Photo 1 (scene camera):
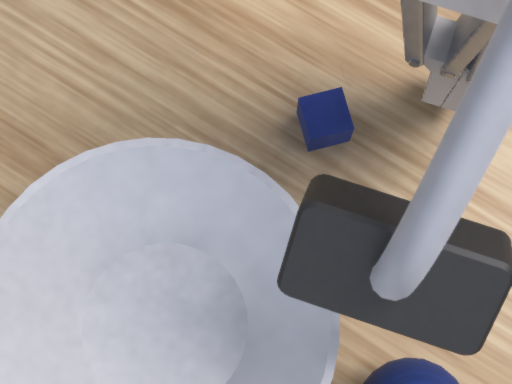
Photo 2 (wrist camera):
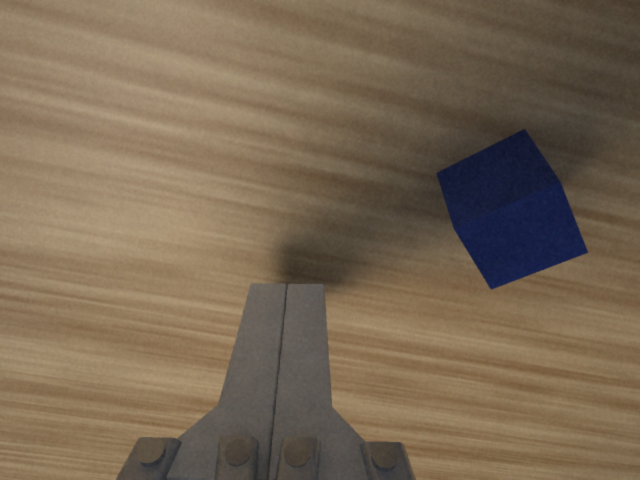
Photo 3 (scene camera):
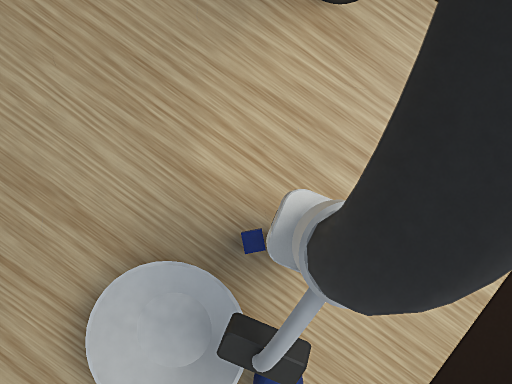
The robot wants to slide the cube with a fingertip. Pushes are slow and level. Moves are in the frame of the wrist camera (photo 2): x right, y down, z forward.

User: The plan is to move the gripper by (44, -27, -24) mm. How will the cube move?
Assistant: It slides, and turns clockwise by about 35° (seen from above).

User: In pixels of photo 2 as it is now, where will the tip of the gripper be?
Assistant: (490, 197)

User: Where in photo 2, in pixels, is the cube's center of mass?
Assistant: (507, 210)

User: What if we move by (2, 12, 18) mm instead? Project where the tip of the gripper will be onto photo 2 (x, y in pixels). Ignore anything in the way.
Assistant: (298, 339)
